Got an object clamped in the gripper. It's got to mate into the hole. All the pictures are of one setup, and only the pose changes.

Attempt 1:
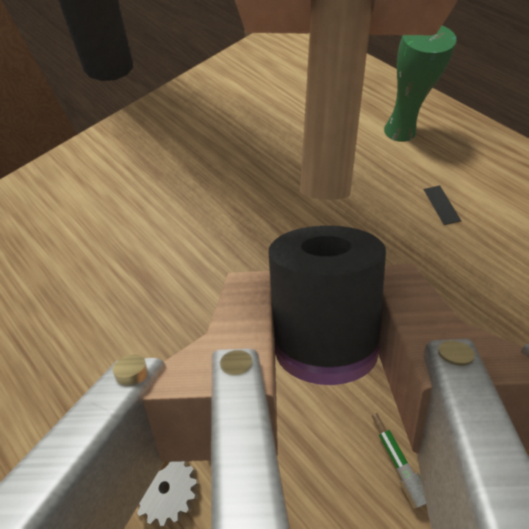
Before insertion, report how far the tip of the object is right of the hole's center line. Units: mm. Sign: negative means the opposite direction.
0
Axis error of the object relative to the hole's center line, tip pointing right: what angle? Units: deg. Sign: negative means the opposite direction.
-5
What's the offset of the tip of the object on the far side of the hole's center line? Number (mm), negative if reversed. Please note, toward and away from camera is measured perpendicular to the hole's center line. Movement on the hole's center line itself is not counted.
-5
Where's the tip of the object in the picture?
[325, 192]
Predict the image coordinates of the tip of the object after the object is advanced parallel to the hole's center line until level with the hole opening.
[325, 259]
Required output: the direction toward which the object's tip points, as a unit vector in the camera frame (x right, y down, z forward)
[-0.02, 0.90, 0.44]

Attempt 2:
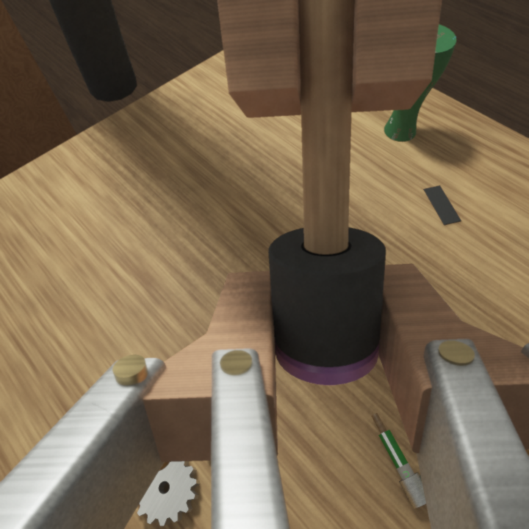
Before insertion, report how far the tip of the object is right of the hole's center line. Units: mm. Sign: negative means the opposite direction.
0
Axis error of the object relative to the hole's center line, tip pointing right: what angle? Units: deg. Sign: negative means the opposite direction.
0
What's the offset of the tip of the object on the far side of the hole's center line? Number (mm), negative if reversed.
0
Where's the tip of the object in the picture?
[325, 244]
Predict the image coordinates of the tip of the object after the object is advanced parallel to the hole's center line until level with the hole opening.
[325, 245]
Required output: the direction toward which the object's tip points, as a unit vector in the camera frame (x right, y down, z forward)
[0.07, 0.89, 0.44]

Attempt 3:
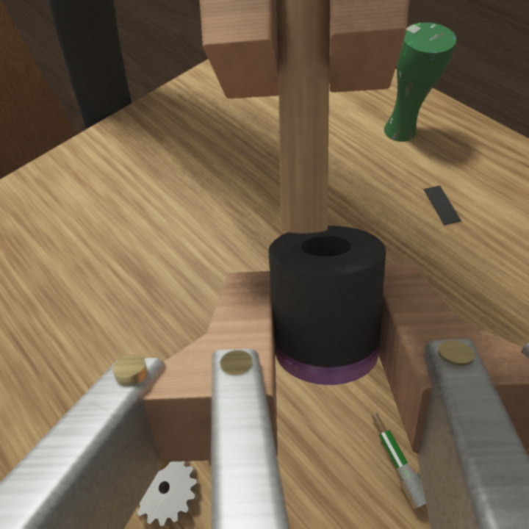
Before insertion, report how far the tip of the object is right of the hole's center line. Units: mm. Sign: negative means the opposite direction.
-4
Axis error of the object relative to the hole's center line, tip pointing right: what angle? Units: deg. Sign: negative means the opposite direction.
-1
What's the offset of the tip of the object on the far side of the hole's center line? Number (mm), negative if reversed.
-4
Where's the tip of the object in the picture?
[304, 228]
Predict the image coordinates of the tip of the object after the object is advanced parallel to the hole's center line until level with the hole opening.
[304, 254]
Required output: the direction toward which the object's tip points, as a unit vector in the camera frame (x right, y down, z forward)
[0.03, 0.96, 0.26]

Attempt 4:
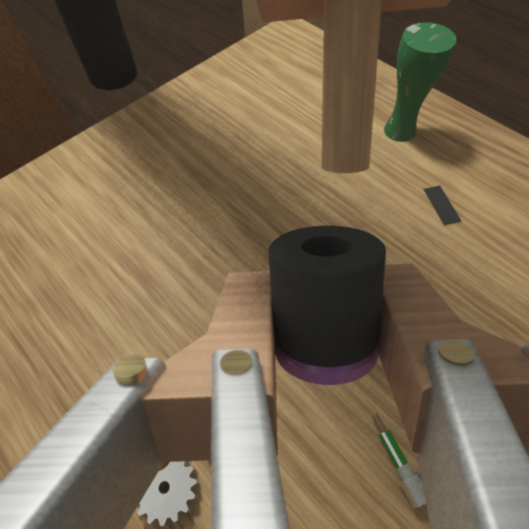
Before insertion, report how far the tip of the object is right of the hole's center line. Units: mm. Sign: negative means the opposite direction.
3
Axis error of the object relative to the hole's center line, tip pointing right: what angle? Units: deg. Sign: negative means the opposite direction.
-1
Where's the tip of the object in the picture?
[345, 166]
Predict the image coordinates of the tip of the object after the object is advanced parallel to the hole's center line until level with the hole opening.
[343, 244]
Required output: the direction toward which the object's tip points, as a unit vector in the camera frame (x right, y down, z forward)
[0.05, 0.87, 0.48]

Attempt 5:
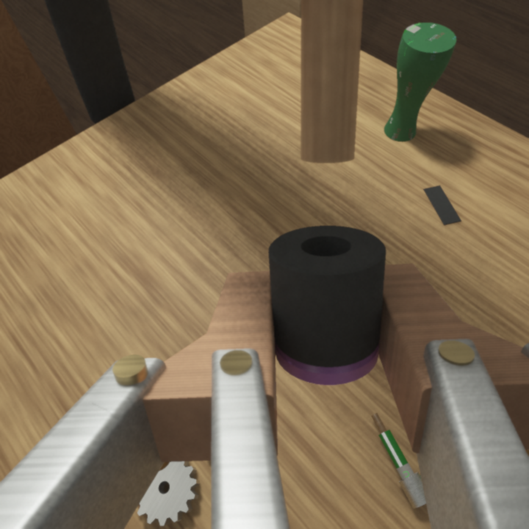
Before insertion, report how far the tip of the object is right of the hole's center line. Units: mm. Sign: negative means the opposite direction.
0
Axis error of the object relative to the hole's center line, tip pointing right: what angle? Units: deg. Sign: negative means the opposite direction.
-1
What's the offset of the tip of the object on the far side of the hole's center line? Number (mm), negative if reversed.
-6
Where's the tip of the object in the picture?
[327, 158]
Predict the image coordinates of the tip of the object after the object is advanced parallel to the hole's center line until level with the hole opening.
[327, 261]
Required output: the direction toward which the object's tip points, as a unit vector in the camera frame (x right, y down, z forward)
[0.04, 0.91, 0.41]

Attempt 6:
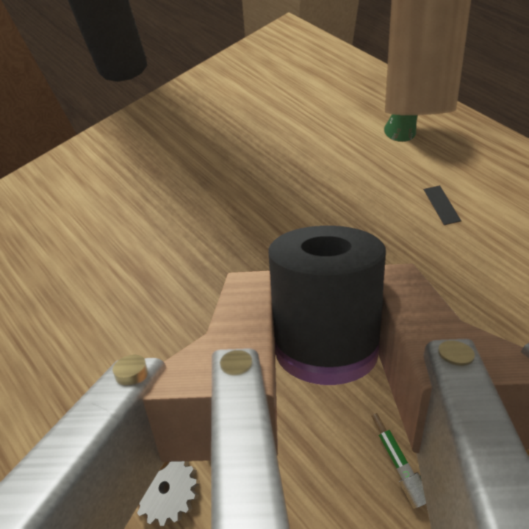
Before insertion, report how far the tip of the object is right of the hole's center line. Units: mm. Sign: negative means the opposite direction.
12
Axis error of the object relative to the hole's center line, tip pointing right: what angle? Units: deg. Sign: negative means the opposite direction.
0
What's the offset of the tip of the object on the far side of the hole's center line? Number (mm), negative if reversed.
-14
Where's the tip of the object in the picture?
[419, 110]
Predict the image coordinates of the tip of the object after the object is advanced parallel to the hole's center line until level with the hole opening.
[402, 289]
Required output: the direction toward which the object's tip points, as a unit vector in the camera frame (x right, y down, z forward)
[0.07, 0.89, 0.44]
